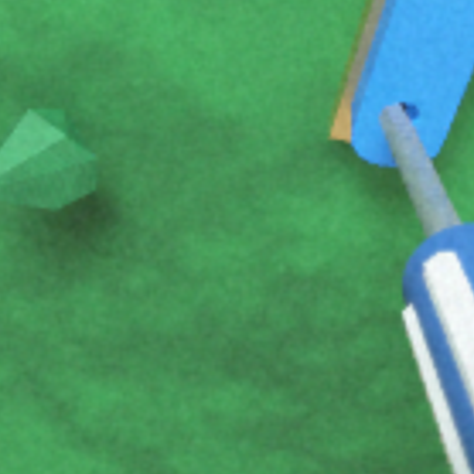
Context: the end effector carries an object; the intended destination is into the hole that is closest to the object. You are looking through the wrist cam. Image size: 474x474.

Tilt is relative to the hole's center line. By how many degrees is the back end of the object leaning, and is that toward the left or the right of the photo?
7.7°, toward the right.
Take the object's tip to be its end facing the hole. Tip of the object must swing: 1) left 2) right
2
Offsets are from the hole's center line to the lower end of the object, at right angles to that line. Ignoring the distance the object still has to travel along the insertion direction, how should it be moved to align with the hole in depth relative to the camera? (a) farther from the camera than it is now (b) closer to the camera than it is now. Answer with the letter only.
a
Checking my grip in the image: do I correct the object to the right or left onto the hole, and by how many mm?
Right, 2 mm
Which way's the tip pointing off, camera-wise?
Away from the camera.
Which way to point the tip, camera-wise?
Toward the camera.
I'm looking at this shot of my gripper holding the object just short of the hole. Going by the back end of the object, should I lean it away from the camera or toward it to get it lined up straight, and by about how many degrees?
Away from the camera, 19.4°
